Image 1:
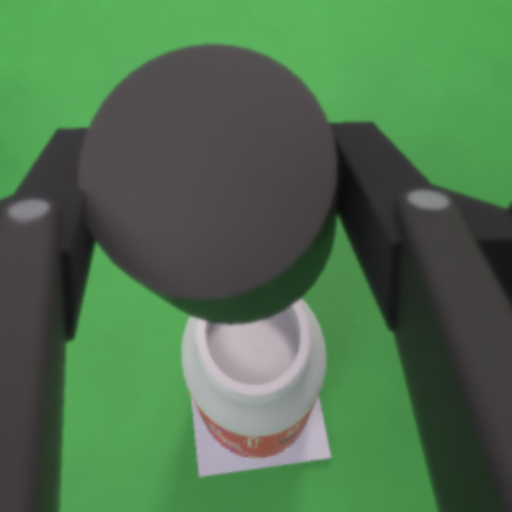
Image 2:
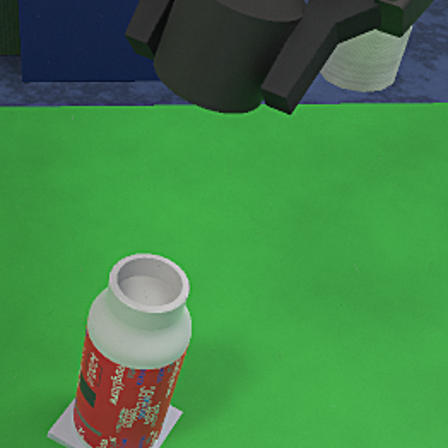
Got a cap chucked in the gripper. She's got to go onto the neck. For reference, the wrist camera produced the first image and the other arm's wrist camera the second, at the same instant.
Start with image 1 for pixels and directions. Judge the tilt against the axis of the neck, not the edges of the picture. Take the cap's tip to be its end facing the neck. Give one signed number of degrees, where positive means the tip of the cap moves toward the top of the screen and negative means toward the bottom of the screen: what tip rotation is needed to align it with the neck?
-7
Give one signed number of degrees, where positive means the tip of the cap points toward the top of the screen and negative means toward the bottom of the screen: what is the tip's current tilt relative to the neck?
7
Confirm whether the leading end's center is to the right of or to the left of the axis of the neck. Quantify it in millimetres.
3.0 mm left
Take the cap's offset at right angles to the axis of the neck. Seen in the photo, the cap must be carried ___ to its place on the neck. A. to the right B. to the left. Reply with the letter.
A
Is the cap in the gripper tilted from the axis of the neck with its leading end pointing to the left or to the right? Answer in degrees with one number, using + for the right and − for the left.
6
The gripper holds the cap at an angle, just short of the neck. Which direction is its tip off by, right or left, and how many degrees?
Right, 6 degrees
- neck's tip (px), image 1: [252, 331]
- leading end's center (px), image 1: [231, 213]
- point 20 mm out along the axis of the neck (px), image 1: [252, 312]
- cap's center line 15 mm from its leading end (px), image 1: [218, 187]
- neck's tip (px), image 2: [149, 281]
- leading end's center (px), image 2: [208, 79]
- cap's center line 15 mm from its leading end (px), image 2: [228, 32]
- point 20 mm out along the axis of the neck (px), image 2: [158, 243]
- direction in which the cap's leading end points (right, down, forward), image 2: [-0.25, 0.63, 0.74]
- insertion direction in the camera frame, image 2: [-0.10, 0.62, 0.78]
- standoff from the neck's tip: 87.9 mm
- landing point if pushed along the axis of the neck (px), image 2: [157, 284]
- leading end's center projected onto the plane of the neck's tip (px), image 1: [241, 336]
